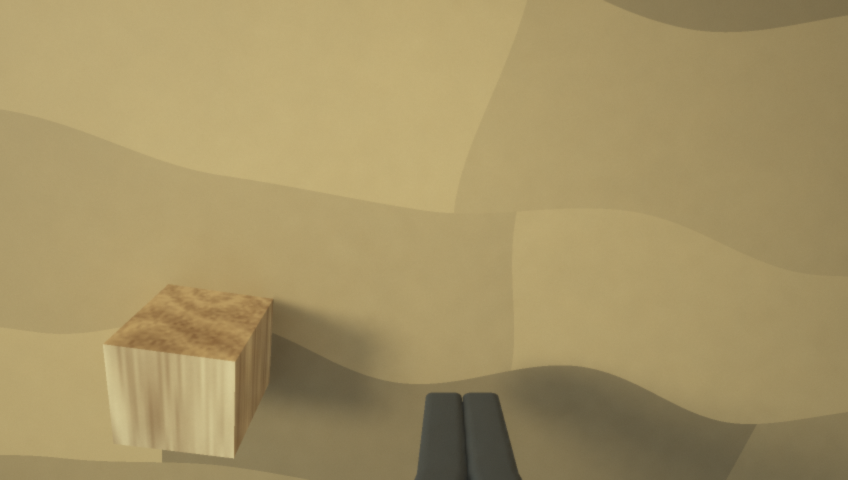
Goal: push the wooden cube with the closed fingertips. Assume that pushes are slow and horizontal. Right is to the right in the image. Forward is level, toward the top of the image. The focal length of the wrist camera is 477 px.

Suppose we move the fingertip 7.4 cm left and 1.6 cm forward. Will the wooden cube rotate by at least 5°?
Yes.

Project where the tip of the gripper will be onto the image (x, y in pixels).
[175, 361]

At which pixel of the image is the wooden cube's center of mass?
[199, 366]

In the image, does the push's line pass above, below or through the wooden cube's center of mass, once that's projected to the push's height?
Above it

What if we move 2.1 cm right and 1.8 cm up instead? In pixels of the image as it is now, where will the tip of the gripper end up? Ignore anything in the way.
[553, 464]

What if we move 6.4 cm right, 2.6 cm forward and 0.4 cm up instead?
[732, 338]

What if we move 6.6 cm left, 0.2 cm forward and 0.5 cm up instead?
[206, 418]
